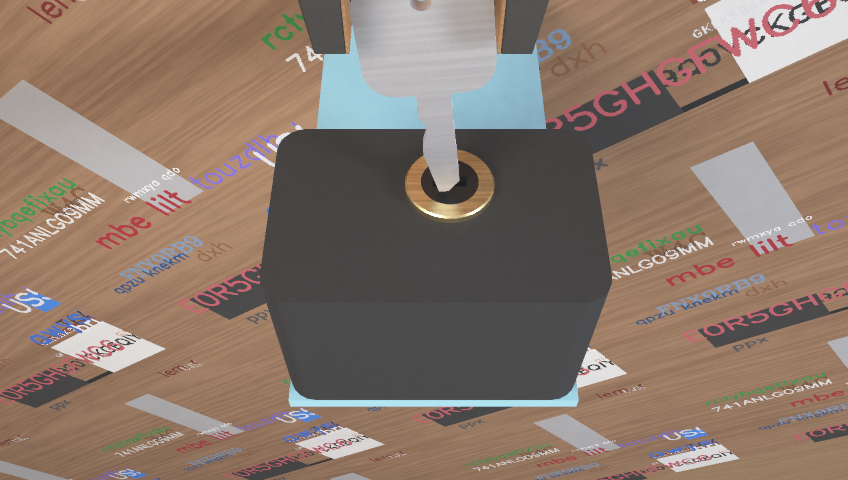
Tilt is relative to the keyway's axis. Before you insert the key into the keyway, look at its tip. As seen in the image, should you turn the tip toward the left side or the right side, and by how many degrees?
The left side, 6 degrees
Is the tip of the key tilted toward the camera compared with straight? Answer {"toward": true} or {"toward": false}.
{"toward": true}
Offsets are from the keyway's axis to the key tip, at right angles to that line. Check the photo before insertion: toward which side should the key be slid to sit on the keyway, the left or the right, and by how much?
The right, 1.3 mm
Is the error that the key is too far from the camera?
No
